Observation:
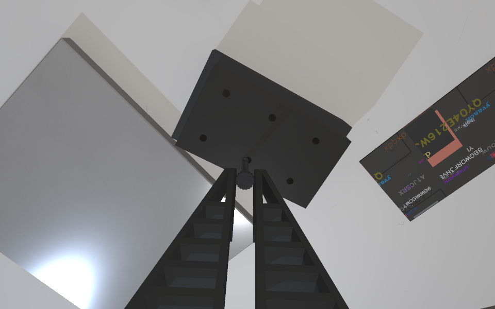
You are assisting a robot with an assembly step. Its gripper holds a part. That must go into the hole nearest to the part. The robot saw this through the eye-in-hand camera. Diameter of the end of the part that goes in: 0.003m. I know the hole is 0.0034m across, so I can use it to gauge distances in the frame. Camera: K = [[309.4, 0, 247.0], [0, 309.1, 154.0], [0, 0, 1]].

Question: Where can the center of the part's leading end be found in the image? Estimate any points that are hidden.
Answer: (244, 159)
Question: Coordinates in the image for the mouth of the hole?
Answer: (247, 160)
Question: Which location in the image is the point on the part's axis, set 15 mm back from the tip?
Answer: (244, 171)
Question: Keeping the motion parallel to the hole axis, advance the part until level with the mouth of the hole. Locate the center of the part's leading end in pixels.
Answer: (244, 159)
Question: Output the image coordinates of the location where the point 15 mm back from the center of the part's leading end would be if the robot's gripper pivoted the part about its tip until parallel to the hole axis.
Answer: (244, 173)
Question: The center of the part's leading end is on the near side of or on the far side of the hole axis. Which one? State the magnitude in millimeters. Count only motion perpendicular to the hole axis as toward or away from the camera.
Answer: 0.2 mm to the near side
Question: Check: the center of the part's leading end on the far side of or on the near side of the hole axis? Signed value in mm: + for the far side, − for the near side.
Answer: -0.2
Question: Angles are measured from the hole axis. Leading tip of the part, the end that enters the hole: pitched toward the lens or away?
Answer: Away
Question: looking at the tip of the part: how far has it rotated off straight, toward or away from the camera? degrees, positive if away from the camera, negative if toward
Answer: +3°
